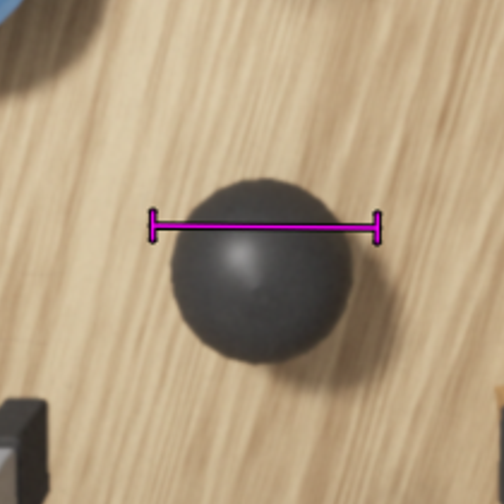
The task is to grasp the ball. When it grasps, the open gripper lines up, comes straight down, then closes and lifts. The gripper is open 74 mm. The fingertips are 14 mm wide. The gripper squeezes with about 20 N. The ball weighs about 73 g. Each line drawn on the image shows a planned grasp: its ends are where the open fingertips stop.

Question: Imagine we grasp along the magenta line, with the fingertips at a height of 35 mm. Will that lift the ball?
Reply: Yes.
